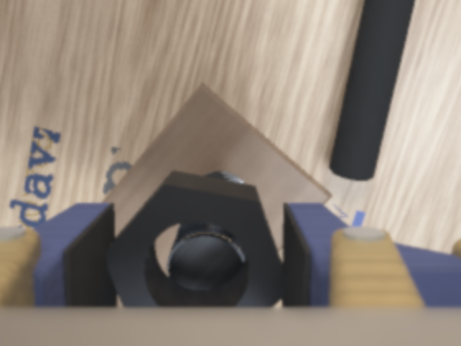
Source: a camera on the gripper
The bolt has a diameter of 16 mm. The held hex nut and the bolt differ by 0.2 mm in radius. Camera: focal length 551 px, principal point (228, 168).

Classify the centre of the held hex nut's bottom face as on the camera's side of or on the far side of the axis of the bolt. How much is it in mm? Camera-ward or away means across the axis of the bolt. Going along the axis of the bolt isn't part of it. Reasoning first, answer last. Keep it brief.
Leading end at (201, 246), bolt at (206, 272)
Gap along the axis ≈ 3.3 mm
Pushed straight on, it lands at (202, 239)
Its miss has a component of 31.2 px towards the camera
Scale that way ≈ 4.95 px/mm
Offset = 31.2 / 4.95 = 6.3 mm
Answer: camera's side, 6.3 mm

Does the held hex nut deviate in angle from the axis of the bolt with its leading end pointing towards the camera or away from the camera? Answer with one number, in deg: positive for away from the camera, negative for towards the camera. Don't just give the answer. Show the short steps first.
If it were straight, the held hex nut would be seen about 24° from end-on
It's seen about 17° from end-on
Its tail end leans 24 - 17 = 7° towards the camera, so its leading end points away from the camera
Answer: 7

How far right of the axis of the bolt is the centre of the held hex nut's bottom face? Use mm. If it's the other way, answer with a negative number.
-1.9

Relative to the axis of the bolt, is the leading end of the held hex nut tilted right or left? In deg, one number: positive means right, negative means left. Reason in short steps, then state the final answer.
Leading end at (201, 246)
10 mm back along its center line: (198, 265)
If it were straight, that would be at (195, 271)
The difference has a component of 1.3 px right
At about 6.19 px/mm, that's 1.3 / 6.19 = 0.2 mm
Its tail end leans asin(0.2 / 10) = 1° that way, so its leading end points left
Answer: -1
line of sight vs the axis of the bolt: 26°
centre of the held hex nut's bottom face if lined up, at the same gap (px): (205, 280)
